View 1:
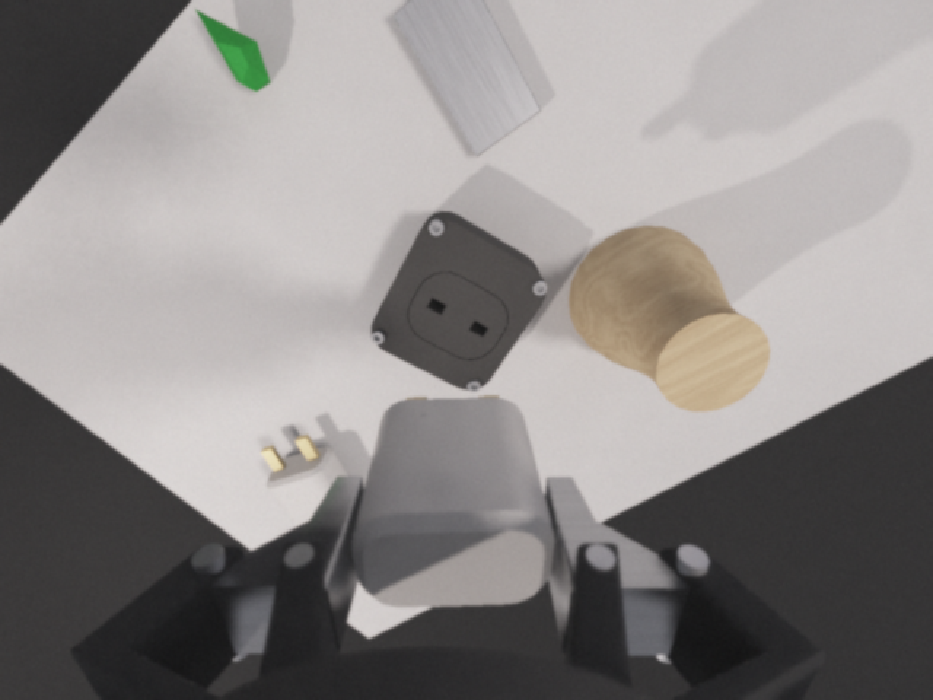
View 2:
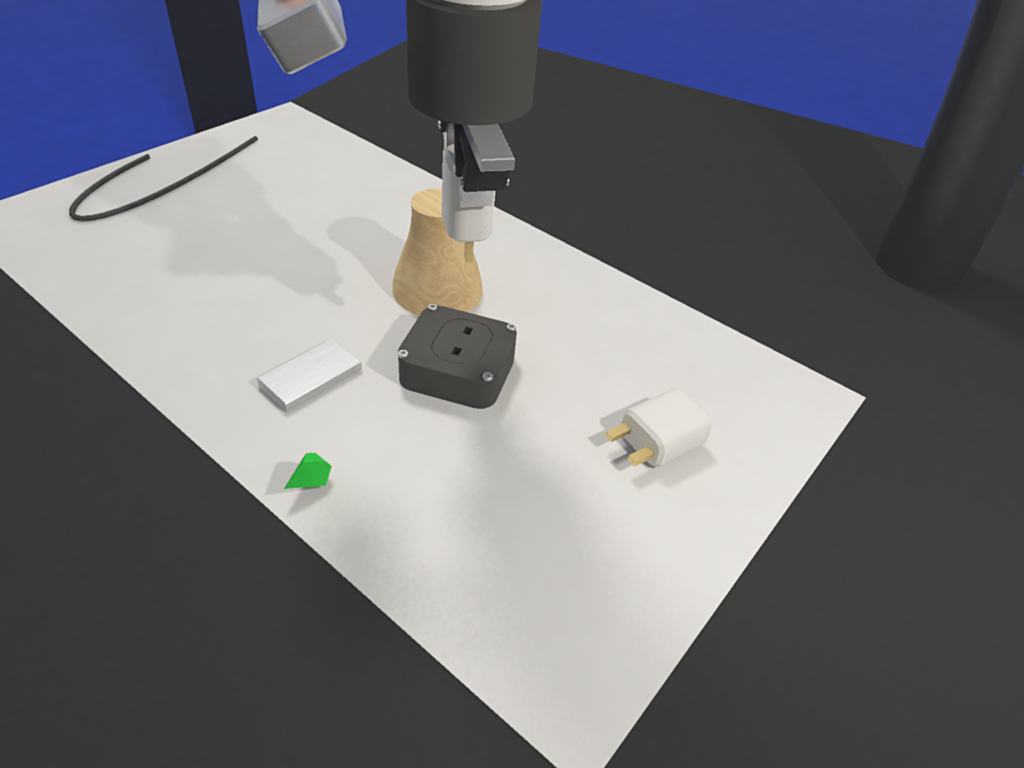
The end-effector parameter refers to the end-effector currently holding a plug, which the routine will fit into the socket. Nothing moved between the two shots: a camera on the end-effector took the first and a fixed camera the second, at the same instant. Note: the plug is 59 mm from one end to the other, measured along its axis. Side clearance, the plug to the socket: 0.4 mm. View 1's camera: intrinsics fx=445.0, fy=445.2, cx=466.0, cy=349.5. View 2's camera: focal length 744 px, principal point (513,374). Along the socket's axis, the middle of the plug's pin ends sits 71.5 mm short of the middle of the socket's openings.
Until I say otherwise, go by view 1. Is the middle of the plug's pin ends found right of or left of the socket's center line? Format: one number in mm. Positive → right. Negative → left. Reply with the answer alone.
0
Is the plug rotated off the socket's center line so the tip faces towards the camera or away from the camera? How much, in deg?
1° towards
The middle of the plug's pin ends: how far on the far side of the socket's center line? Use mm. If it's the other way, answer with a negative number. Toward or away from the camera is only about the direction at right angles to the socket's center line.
0
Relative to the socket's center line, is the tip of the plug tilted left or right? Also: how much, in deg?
2° left
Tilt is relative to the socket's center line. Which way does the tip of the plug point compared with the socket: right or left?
Left
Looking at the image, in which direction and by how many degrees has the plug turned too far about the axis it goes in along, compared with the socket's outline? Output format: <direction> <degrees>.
counterclockwise 30
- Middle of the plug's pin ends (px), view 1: (452,400)
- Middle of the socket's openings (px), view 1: (458,317)
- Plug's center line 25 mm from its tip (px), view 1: (453,454)
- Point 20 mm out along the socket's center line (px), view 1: (456,335)
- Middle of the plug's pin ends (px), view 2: (464,250)
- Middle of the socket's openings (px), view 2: (462,340)
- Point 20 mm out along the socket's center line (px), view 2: (463,317)
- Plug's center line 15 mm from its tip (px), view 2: (466,227)
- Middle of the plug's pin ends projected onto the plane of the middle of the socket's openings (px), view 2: (461,340)
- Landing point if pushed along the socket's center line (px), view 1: (458,317)
